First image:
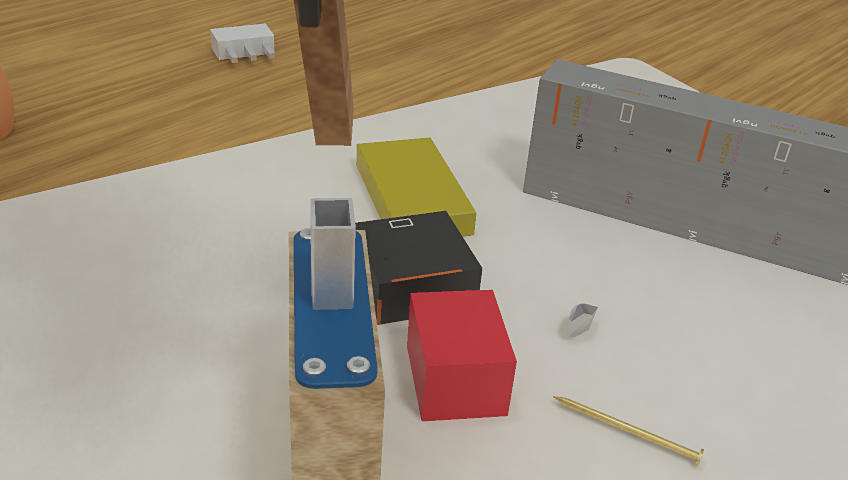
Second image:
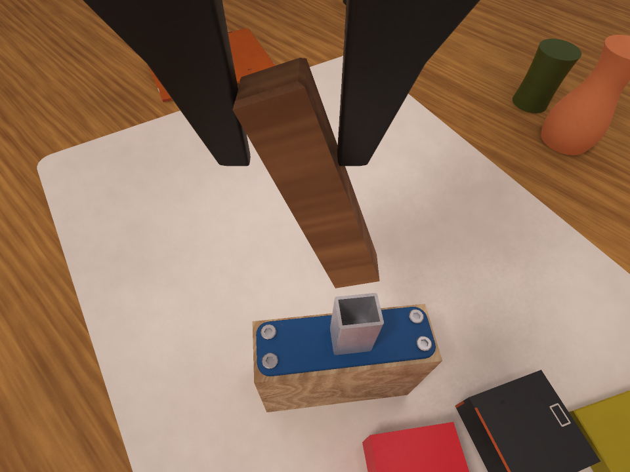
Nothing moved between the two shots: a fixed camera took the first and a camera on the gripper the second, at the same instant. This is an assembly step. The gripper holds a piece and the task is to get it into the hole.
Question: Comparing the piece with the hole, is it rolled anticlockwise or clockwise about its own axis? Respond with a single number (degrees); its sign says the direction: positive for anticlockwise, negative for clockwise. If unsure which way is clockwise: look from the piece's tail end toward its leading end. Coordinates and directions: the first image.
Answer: -7
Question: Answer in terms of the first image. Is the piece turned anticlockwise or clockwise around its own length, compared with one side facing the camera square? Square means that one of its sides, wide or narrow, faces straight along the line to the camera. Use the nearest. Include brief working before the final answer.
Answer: Across its leading end, its midline runs from (321, 129) to (349, 129)
Square to the camera, that would run from (321, 131) to (349, 127)
So it's rolled about 9° clockwise
So: clockwise
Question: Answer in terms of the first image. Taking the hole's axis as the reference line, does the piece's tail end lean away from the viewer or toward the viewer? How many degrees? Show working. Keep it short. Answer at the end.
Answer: If it were straight, the piece would be seen about 62° from end-on
It's seen about 42° from end-on
Its tail end leans 62 - 42 = 20° toward the viewer, so its leading end points away from the viewer
So: toward, 20°
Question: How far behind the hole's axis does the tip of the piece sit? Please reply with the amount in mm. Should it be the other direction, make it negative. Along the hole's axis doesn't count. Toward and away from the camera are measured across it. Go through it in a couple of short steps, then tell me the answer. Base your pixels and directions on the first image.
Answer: The first image: leading end at (335, 129), hole at (332, 212)
The second image: leading end at (356, 272), hole at (358, 310)
Let g be the gap along the axis, d the offset away from the first image's camera, and s the offset to the right in the first image
s ≈ 0.7 mm
In the first image it looks 22.7 mm out along the axis: 0.84 g + 0.55 d = 22.7
In the second image it looks -3.7 mm across the axis (right is positive): 0.92 d + 0.39 s = -3.7
Solving: g = 29.9 mm, d = -4.3 mm
So: -4.3
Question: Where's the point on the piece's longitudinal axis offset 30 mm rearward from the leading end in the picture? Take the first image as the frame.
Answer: (325, 46)
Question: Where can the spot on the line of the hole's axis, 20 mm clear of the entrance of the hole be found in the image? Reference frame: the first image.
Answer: (332, 153)
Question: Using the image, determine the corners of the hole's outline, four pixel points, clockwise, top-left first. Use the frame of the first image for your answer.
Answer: (314, 200), (348, 200), (351, 225), (315, 226)
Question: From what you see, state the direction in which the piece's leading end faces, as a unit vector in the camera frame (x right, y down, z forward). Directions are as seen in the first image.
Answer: [0.01, 0.57, 0.82]
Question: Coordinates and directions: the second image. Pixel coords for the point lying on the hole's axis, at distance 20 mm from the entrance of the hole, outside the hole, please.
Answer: (366, 285)
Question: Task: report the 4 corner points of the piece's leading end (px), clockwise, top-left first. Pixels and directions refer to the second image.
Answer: (338, 265), (374, 258), (376, 280), (339, 286)
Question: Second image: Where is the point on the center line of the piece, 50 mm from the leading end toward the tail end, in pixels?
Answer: (298, 144)
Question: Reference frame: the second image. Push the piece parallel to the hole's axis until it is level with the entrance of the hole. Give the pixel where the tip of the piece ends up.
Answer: (347, 312)
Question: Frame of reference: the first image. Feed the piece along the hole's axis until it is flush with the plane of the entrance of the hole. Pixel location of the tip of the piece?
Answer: (334, 221)
